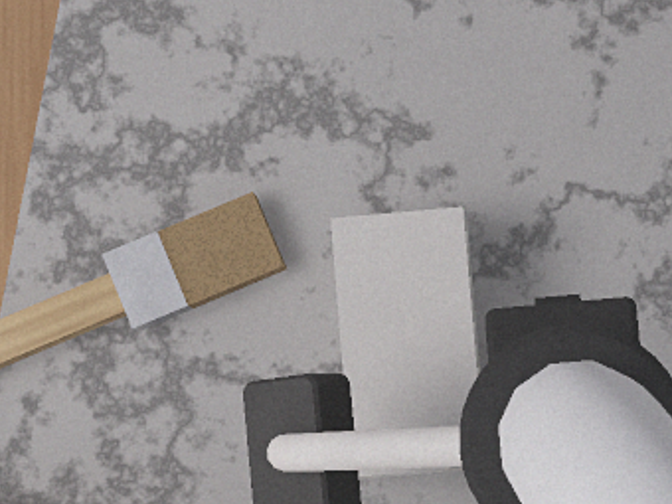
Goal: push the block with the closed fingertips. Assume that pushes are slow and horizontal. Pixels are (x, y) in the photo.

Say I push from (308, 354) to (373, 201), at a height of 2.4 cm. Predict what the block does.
It slides, and turns clockwise by about 15° (seen from above).
